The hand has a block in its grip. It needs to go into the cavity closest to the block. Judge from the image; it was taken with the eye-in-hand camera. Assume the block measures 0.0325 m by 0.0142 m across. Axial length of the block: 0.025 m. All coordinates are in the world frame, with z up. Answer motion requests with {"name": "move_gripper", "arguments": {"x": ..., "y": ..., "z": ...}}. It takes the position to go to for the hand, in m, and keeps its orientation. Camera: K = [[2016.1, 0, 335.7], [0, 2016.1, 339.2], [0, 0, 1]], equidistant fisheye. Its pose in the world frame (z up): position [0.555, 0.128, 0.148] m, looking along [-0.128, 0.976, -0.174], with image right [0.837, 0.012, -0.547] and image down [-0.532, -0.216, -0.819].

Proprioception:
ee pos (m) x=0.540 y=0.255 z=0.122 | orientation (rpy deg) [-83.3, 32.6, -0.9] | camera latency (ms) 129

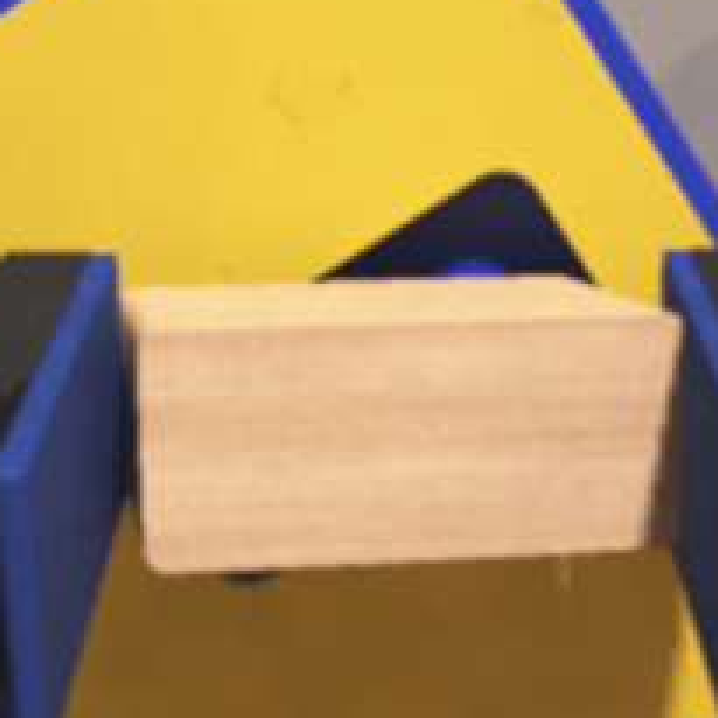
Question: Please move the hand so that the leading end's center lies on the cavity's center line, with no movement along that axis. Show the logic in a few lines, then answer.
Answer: Now at x=0.540 y=0.255 z=0.122
Move by x=0.000 y=0.000 z=-0.002
x: 0.540 + 0.000 = 0.540
y: 0.255 + 0.000 = 0.255
z: 0.122 - 0.002 = 0.120
=> {"name": "move_gripper", "arguments": {"x": 0.540, "y": 0.255, "z": 0.120}}
